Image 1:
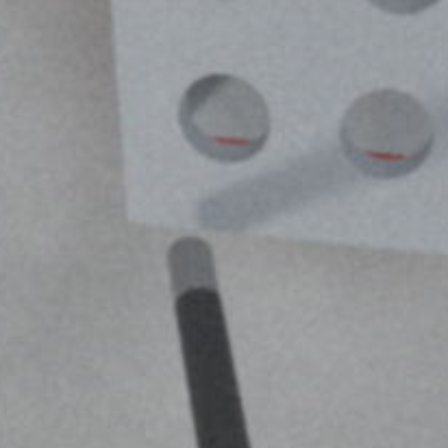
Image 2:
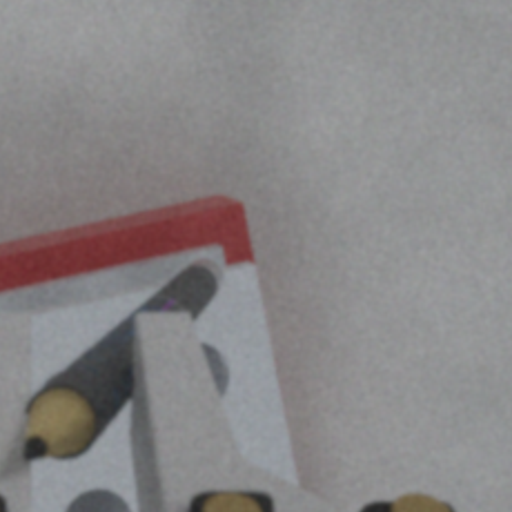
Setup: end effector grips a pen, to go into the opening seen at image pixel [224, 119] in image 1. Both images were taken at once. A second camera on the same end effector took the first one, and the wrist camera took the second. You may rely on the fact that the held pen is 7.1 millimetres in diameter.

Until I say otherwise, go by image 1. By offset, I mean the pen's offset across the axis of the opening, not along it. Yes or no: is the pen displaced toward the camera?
No
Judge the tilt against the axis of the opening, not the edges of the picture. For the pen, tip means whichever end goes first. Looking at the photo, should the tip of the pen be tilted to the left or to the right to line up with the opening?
To the right.
